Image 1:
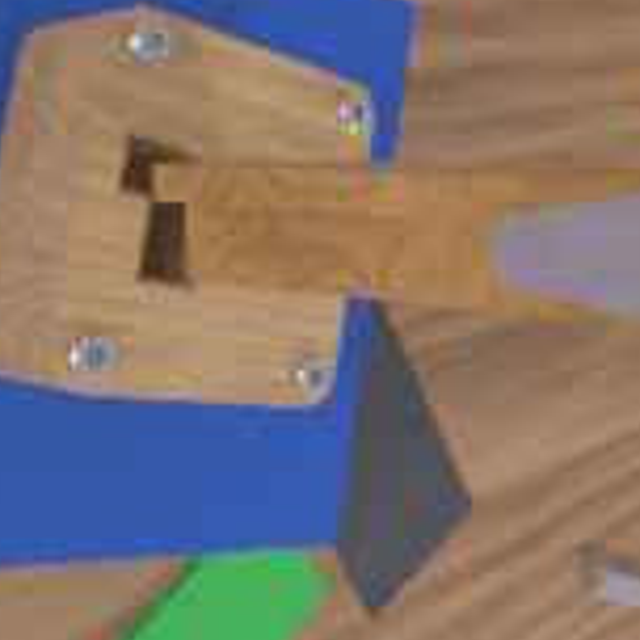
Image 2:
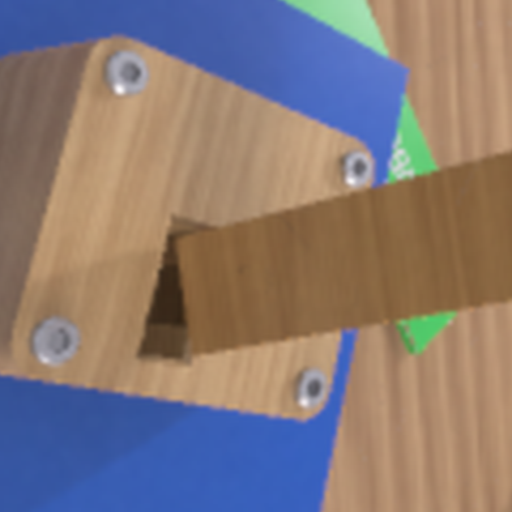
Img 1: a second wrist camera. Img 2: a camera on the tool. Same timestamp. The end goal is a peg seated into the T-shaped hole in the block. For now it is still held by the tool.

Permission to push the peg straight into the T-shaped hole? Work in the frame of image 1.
No. Tilt the peg's back end 10° to the near side, pivoting on its tip. Twist it 17° clockwise, as seen from its back end. Move the peg 1.2 mm to the near side. Then push it straight in.
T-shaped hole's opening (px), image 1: (182, 216)
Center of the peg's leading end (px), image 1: (202, 218)
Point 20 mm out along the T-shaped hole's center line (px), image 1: (261, 218)
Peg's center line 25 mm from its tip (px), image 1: (329, 227)
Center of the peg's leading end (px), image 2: (229, 292)
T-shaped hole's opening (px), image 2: (214, 299)
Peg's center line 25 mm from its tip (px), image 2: (346, 267)
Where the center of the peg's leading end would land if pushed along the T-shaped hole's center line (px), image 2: (215, 292)
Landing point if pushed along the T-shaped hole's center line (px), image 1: (189, 218)
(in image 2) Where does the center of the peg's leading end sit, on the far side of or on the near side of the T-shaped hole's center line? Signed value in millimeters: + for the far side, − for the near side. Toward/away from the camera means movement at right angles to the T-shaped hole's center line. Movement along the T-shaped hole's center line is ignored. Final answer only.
0.2
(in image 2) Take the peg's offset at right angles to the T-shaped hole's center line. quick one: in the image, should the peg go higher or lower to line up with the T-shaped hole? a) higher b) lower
b
